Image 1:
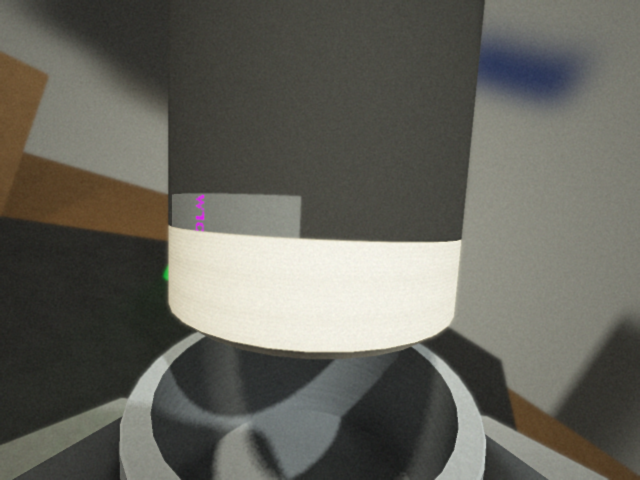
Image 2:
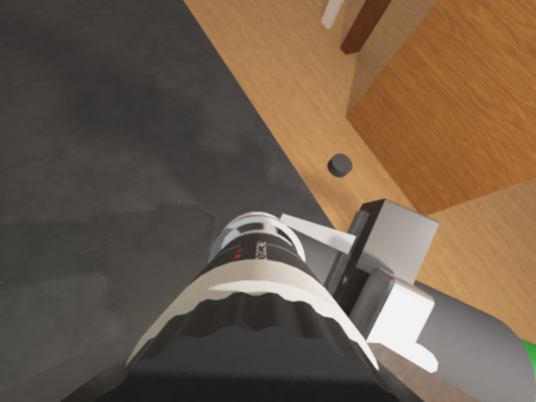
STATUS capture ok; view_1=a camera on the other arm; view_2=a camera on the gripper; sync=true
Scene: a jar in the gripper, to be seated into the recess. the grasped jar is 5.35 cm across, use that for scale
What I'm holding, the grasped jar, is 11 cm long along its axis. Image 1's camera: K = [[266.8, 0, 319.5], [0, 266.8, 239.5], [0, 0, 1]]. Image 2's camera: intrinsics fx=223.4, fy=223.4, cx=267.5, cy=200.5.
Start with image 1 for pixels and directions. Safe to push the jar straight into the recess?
Yes. It's lined up and straight, so slide it straight in.
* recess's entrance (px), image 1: (308, 367)
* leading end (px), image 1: (313, 296)
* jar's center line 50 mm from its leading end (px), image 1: (325, 48)
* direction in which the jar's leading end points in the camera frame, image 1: [-0.05, 0.99, 0.09]
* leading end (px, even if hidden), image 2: (258, 272)
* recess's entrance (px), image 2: (257, 264)
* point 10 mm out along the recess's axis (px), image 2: (257, 269)
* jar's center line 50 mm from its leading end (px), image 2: (257, 309)
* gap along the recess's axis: 16.5 mm
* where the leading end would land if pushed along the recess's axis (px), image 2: (258, 265)
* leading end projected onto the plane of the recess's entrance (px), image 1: (308, 369)
